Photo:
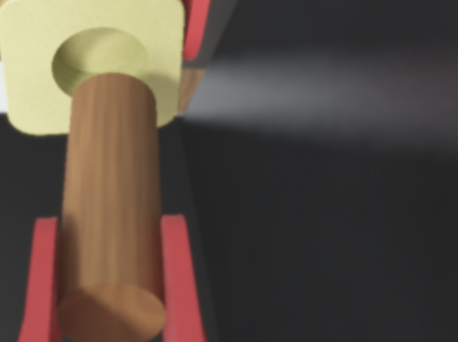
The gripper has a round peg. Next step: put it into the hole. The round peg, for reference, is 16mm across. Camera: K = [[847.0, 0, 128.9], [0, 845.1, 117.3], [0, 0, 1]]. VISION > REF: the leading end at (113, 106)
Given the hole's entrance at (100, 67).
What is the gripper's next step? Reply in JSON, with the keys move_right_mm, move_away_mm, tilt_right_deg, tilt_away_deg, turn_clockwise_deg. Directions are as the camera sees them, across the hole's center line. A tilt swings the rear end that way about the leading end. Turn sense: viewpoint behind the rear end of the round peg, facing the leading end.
{"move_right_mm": -1.8, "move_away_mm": -0.6, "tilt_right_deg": 4, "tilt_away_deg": 2, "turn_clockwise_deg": 0}
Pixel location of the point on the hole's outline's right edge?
(150, 62)
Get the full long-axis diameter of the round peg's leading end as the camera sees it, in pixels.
85 px
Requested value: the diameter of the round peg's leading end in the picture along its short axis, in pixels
65 px
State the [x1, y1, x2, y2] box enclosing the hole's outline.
[51, 27, 149, 104]
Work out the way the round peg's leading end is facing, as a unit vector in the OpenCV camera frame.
[0.00, -0.65, 0.76]
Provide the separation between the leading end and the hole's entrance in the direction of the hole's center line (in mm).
11 mm
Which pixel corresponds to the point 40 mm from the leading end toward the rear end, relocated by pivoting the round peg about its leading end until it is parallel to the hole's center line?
(131, 280)
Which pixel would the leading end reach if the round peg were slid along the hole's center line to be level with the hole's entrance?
(110, 68)
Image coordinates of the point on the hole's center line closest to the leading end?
(104, 104)
